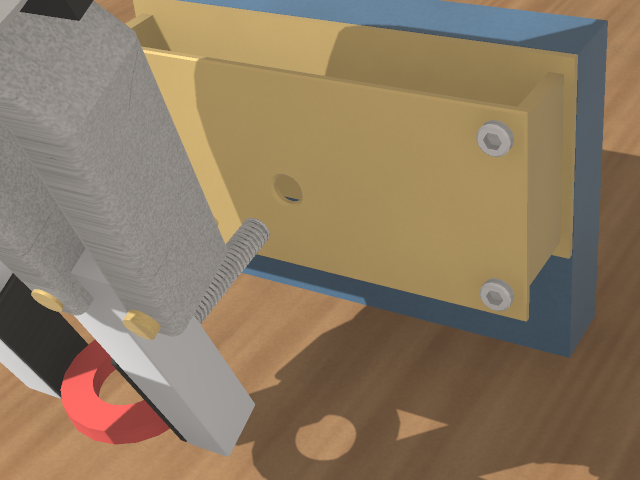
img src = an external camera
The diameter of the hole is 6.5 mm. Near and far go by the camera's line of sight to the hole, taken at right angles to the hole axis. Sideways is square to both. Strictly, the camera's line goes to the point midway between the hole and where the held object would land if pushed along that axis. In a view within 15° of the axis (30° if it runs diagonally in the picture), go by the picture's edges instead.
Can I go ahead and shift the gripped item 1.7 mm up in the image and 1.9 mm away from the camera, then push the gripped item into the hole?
Not yet. That move goes the wrong way. Tilt the gripped item's tail end 7 degrees up in the image and 7 degrees towards the camera, pivoting on its leading end. Shift the gripped item 1.7 mm up in the image and 1.9 mm towards the camera. Then guide it straight in.

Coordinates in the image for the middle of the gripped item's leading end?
(257, 228)

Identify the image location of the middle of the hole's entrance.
(286, 190)

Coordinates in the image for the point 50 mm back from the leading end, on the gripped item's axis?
(107, 415)

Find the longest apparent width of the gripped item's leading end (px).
30 px

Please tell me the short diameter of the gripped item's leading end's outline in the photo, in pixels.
17 px

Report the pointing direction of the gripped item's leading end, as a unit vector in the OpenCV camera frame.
[0.48, -0.64, 0.60]

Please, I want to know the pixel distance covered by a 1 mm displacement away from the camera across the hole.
3.5

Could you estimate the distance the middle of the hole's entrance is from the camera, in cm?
23.7 cm

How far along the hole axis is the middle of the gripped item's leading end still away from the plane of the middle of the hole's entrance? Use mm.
11.0 mm

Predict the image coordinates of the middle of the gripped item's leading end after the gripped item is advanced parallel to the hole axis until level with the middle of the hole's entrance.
(286, 201)

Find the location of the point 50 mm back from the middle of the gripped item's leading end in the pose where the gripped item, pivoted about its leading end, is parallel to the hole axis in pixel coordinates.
(95, 378)
